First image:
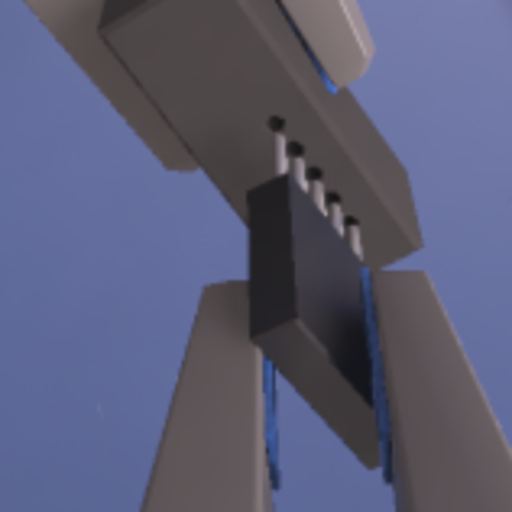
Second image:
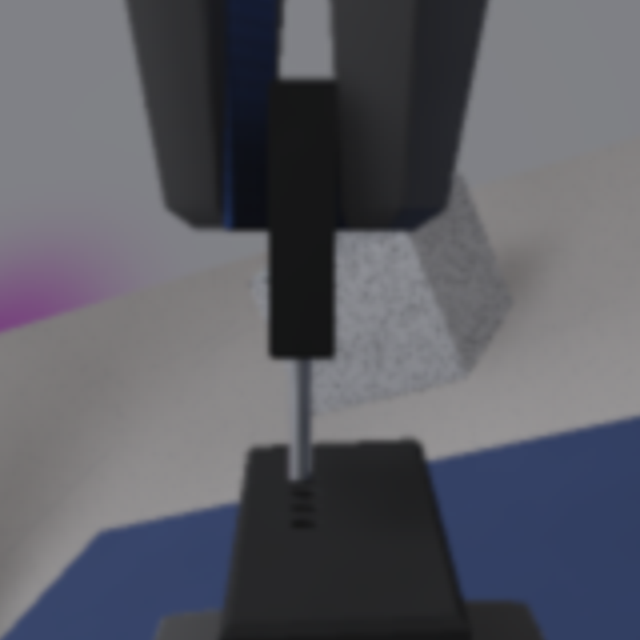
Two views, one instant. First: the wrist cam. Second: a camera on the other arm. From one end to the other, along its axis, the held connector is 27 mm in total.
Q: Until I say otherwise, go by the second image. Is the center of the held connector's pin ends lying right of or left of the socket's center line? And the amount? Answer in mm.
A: 0.2 mm left
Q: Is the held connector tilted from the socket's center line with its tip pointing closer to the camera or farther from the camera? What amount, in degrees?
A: 7.0° closer
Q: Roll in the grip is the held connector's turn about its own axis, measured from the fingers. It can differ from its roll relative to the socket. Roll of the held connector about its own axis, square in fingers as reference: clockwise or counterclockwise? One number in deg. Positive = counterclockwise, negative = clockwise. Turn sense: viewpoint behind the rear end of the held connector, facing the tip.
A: 28.2
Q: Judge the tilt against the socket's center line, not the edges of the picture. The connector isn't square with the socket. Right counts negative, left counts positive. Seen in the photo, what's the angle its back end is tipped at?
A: -3.8°
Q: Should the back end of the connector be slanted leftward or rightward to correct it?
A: It should be slanted leftward.
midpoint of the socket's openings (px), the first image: (312, 175)
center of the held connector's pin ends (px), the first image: (315, 186)
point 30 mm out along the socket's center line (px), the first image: (330, 372)
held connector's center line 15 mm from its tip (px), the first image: (325, 293)
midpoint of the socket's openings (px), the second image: (306, 492)
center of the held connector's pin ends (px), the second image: (301, 462)
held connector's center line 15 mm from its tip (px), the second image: (303, 255)
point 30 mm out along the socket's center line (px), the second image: (281, 77)
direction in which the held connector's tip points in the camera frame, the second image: [-0.01, 1.00, 0.01]
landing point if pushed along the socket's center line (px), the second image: (303, 492)
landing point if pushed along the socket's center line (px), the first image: (314, 174)
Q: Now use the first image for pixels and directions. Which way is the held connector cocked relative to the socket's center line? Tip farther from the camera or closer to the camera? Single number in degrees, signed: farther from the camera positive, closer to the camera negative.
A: -8.0
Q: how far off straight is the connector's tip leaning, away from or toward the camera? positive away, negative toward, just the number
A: -8.0°
